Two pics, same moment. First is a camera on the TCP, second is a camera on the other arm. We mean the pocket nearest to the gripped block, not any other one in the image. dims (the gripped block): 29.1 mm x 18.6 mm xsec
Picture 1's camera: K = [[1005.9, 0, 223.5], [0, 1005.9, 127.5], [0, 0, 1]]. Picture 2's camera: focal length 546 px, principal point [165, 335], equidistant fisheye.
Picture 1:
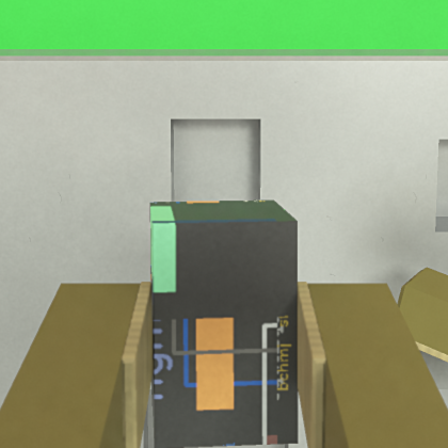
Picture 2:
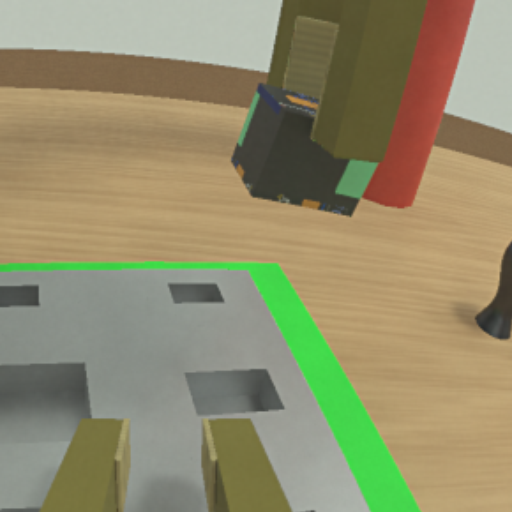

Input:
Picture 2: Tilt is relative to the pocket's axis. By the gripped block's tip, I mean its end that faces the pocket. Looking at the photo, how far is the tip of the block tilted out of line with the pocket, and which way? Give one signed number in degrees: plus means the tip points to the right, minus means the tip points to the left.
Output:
-9°
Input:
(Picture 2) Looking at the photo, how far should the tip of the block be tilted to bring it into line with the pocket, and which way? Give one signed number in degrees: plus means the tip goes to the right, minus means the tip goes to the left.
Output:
9°
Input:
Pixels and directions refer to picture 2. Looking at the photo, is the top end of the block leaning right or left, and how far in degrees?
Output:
Right, 9°
